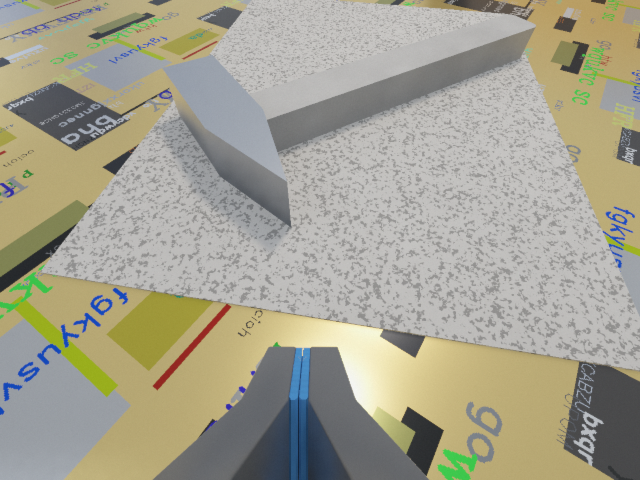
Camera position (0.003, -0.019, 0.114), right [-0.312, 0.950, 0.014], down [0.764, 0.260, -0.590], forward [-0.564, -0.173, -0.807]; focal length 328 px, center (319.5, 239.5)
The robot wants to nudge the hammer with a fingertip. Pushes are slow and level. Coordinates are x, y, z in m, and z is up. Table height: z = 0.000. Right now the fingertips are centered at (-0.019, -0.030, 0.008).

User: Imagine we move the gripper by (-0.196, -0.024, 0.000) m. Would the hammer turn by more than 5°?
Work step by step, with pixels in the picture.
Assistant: The push goes from (303, 381) to (371, 67).
In the picture, it goes mostly up.
The center of mass is at (251, 118). Projected to the push's height, it's at (252, 127).
The push's line passes right of the center of mass.
Pushing up, right of the center of mass, turns it counterclockwise.
Answer: Yes

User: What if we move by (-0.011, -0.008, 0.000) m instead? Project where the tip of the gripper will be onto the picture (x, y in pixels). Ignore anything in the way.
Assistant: (291, 339)

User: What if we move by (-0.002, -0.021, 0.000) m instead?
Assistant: (241, 353)
